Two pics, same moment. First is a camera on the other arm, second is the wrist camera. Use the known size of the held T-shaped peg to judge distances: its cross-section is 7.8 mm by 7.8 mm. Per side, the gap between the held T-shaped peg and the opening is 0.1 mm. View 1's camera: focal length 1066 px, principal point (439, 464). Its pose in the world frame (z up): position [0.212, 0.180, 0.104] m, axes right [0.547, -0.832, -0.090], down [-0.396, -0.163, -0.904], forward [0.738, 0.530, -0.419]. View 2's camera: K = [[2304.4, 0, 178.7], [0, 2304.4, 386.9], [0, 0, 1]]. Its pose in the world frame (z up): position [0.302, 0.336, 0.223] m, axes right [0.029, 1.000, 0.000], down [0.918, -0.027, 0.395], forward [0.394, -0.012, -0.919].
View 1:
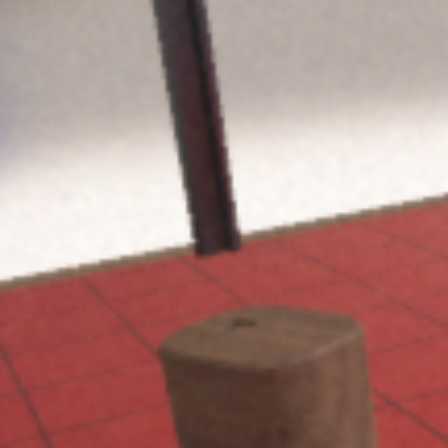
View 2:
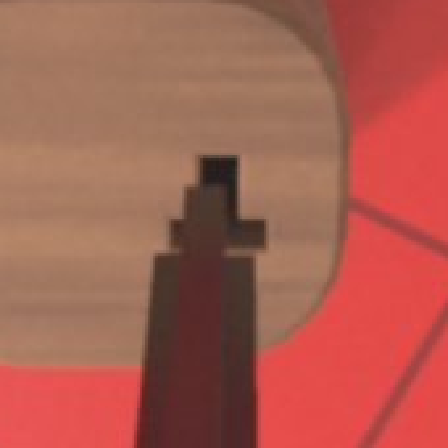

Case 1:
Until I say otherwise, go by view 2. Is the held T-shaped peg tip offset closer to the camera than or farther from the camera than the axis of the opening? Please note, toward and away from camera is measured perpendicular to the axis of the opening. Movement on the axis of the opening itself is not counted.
Closer

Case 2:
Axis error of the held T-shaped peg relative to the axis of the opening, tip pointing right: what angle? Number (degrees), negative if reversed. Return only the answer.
1.5
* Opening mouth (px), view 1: (233, 325)
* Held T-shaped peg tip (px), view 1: (214, 252)
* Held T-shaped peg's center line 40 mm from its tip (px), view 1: (179, 36)
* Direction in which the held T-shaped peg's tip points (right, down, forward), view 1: [0.07, 0.90, 0.43]
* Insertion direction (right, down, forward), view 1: [0.09, 0.90, 0.42]
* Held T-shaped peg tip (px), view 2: (204, 234)
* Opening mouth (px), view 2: (219, 203)
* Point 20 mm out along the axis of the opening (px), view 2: (224, 288)
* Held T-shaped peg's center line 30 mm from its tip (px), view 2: (197, 390)
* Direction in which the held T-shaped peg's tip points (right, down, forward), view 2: [0.03, -0.40, 0.92]
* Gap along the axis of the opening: 16 mm
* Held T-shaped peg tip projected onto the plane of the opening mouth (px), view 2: (203, 170)
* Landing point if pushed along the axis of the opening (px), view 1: (228, 330)
